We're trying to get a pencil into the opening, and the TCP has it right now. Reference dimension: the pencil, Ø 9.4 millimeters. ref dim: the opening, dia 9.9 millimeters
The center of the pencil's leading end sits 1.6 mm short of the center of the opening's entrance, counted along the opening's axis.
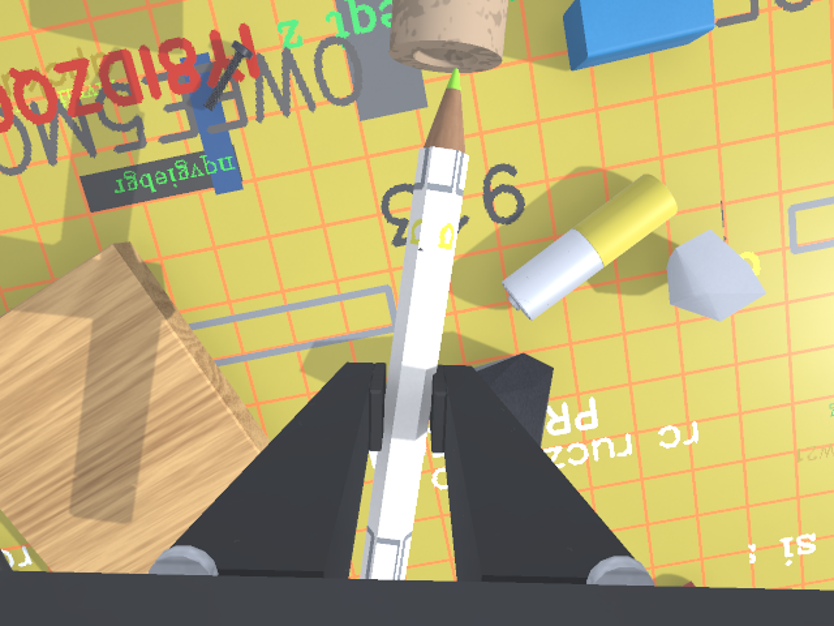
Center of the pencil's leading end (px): (456, 69)
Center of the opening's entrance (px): (445, 58)
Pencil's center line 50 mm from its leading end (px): (417, 335)
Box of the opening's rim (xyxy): [418, 50, 472, 65]
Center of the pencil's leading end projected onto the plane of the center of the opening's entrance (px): (457, 59)
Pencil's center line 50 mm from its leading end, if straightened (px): (432, 334)
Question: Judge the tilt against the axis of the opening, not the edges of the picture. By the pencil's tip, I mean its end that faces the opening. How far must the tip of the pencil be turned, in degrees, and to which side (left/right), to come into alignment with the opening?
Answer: 3 degrees, left
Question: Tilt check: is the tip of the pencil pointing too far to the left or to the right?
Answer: right
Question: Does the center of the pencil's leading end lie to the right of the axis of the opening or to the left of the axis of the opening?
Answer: Right
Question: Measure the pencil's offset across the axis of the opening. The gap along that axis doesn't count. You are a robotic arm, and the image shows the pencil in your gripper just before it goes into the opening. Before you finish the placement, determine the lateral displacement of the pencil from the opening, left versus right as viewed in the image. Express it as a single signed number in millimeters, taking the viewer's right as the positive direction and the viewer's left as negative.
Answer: +2.1 mm
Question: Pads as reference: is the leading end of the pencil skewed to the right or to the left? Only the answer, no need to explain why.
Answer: Right
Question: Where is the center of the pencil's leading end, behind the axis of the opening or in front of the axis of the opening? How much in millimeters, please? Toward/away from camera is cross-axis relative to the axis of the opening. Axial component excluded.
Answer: Behind, 0.3 mm
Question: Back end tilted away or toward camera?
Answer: toward
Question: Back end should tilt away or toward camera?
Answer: away
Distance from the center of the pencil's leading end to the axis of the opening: 2.2 mm
